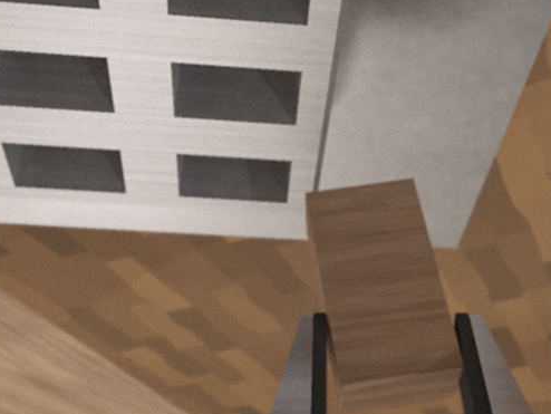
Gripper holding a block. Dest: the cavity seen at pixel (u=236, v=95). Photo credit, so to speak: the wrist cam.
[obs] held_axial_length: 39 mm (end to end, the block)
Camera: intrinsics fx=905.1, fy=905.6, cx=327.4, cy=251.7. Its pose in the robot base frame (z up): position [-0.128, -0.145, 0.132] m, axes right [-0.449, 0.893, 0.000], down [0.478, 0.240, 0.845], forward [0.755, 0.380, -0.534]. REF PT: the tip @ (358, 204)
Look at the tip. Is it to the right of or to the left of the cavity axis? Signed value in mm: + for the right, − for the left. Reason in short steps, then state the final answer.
Tip at (358, 204), cavity at (236, 95)
Gap along the axis ≈ 6.3 mm
Pushed straight in, it lands at (357, 177)
Its miss has a component of 122.9 px to the right
Scale that way ≈ 5.47 px/mm
Offset = 122.9 / 5.47 = 22.5 mm
Answer: 22.5
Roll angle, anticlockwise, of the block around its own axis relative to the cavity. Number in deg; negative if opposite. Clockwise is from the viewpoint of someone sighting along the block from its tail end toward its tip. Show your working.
Across its tip, its midline runs from (305, 211) to (410, 196)
Matched to the cavity, that would run from (305, 208) to (409, 200)
So it's rolled about 6° anticlockwise
Answer: 6
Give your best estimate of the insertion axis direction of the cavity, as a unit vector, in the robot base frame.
[0.00, 0.00, -1.00]
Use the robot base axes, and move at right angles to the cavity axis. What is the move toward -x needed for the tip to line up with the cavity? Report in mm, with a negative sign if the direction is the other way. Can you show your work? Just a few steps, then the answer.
Move to the right ≈ -22.5 mm, along [-0.41, 0.91, 0.00]
Move further from the camera ≈ -22.6 mm, along [0.91, 0.41, 0.00]
x: -22.5 × -0.41 + -22.6 × 0.91 = -11.3 mm
Answer: 11.3
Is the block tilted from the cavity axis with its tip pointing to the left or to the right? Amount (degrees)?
Left, 10°
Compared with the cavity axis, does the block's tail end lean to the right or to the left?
Right
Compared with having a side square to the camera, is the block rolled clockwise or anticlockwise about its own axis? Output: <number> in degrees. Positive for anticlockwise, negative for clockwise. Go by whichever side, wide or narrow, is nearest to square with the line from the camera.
-9
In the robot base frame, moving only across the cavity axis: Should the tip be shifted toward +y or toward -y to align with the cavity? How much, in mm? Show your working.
Move to the right ≈ -22.5 mm, along [-0.41, 0.91, 0.00]
Move further from the camera ≈ -22.6 mm, along [0.91, 0.41, 0.00]
y: -22.5 × 0.91 + -22.6 × 0.41 = -29.7 mm
Answer: -y, 29.7 mm
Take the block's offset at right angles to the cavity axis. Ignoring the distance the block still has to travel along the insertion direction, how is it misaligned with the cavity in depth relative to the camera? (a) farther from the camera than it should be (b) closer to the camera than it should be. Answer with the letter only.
a
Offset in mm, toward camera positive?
-22.6 mm
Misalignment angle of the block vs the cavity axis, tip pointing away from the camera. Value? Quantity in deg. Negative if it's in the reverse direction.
0
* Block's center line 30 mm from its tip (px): (389, 345)
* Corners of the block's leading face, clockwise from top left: (304, 192), (413, 177), (408, 215), (306, 229)
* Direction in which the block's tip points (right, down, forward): [-0.17, -0.84, 0.52]
